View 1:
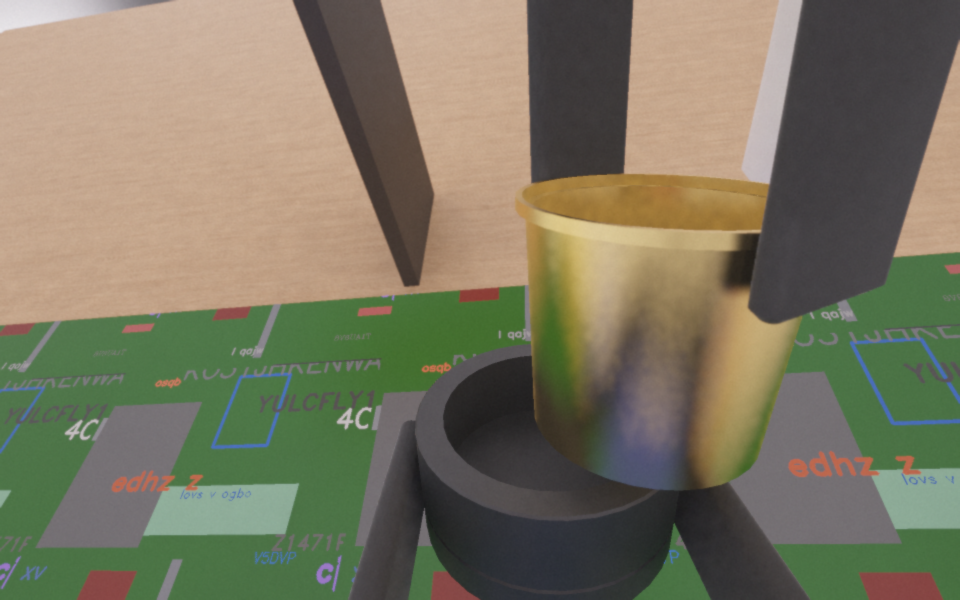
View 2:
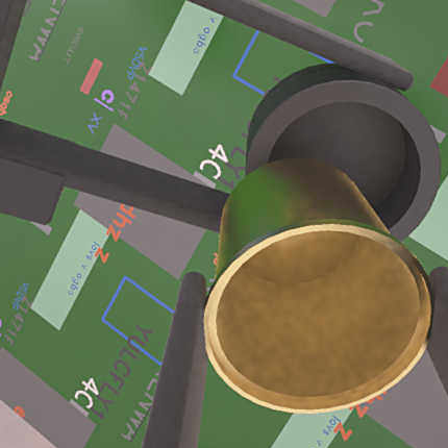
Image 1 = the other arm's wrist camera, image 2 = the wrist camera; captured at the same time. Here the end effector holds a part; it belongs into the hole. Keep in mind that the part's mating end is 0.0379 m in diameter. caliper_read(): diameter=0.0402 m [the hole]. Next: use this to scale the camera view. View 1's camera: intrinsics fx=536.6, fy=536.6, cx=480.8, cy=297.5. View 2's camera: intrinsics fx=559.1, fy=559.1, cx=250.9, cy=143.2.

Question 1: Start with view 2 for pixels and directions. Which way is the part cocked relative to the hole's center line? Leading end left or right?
left
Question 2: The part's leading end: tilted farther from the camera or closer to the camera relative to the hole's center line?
closer
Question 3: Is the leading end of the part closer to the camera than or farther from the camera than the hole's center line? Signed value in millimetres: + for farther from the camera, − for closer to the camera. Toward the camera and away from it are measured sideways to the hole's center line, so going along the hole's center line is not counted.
8
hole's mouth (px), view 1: [547, 411]
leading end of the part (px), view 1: [641, 415]
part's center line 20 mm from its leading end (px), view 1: [654, 311]
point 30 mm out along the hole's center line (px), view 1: [549, 268]
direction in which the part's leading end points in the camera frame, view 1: [0.01, 0.93, 0.36]
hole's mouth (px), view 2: [343, 176]
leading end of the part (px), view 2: [293, 224]
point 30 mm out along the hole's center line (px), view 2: [364, 230]
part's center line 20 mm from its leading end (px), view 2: [305, 269]
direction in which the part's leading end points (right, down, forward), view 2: [-0.06, -0.38, 0.92]
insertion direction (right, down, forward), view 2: [0.01, -0.32, 0.95]
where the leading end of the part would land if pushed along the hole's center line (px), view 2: [292, 217]
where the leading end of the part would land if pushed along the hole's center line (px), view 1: [639, 433]
